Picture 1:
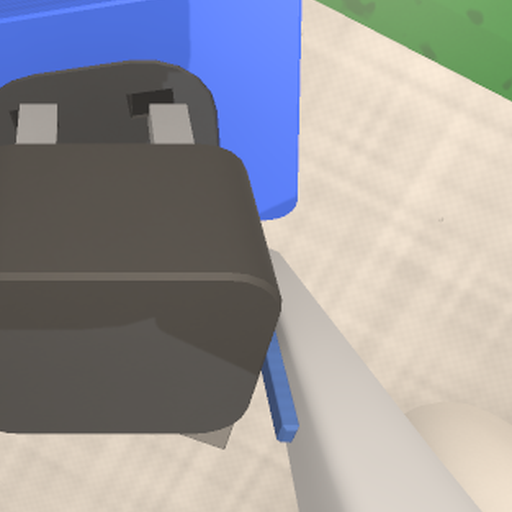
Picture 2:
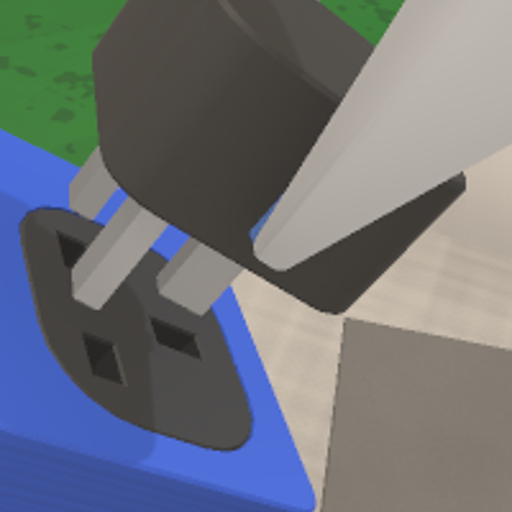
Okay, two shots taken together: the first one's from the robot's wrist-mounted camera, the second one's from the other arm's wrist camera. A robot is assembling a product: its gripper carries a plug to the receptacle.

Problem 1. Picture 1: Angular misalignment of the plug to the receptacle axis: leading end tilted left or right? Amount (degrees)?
left, 1 deg
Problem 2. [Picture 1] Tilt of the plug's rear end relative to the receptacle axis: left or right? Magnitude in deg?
right, 1 deg
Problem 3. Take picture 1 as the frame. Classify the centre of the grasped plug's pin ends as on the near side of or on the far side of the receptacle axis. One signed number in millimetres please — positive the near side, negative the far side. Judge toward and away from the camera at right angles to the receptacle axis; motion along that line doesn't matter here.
5.8
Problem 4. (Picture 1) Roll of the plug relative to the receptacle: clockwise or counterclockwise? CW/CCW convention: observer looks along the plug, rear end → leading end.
clockwise
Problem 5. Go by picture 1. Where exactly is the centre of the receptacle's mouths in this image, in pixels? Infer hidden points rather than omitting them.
[101, 148]
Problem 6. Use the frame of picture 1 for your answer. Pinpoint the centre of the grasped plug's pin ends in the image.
[101, 151]
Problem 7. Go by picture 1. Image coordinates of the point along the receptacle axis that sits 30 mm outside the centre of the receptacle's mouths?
[102, 278]
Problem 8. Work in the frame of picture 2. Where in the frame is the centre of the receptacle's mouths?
[140, 324]
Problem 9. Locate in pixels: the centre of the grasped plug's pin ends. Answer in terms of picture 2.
[136, 276]
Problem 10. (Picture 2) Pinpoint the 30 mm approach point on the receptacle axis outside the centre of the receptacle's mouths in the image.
[270, 181]
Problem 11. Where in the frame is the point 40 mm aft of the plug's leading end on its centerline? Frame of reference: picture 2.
[317, 55]
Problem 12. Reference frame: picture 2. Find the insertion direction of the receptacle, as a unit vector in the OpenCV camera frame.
[-0.62, 0.61, 0.49]
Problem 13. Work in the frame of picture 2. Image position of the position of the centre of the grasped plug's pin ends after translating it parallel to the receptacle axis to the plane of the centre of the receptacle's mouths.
[109, 307]
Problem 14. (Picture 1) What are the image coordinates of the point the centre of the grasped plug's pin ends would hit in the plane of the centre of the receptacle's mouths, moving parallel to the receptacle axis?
[101, 125]
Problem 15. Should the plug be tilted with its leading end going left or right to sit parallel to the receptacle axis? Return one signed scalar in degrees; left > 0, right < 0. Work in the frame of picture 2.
2
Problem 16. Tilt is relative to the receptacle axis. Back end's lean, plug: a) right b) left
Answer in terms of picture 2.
b
